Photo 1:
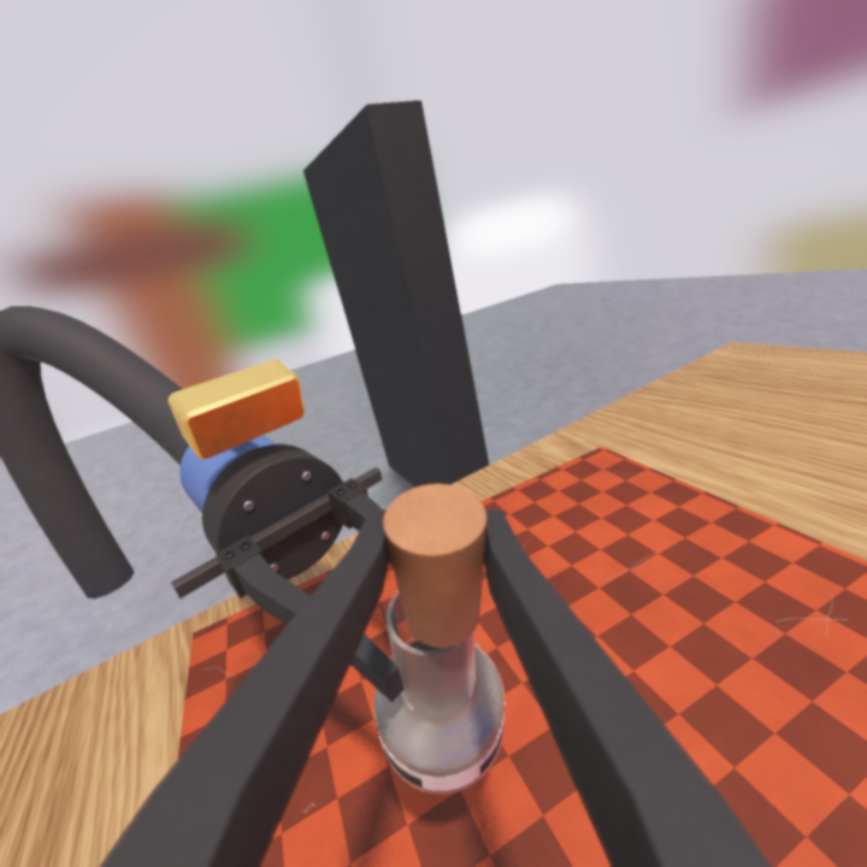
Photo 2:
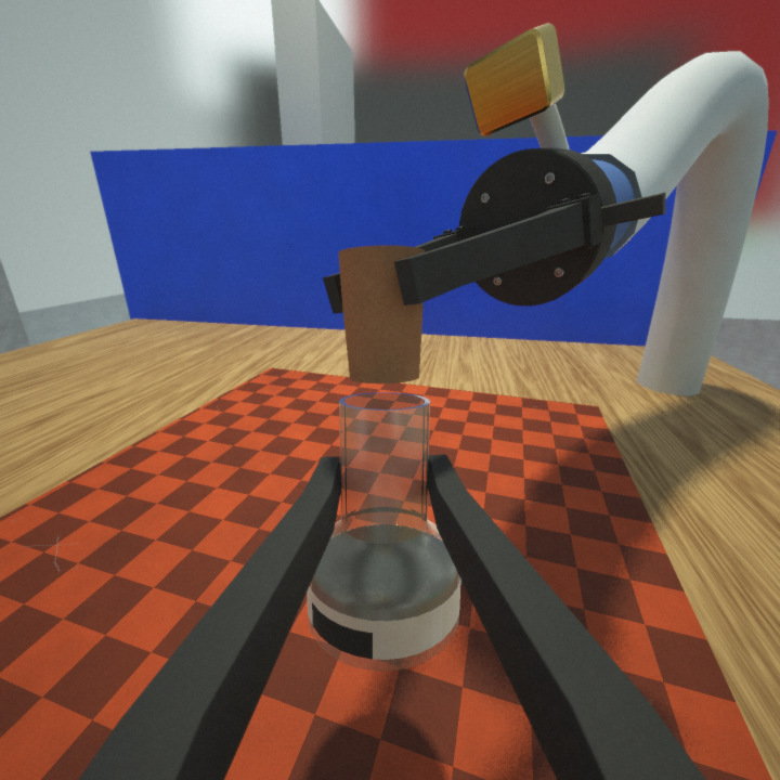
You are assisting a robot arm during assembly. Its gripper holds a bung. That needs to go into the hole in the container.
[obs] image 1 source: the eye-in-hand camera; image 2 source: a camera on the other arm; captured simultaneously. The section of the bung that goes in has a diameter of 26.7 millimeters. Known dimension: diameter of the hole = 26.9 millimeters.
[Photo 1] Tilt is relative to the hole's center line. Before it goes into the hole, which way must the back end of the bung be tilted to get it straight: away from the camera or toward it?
The back end must be tilted 2° toward the camera.
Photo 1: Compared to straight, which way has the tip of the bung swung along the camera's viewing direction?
Toward the camera
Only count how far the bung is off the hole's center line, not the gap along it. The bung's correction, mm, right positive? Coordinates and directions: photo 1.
-4.2 mm
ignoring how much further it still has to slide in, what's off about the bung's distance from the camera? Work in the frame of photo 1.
it's too close
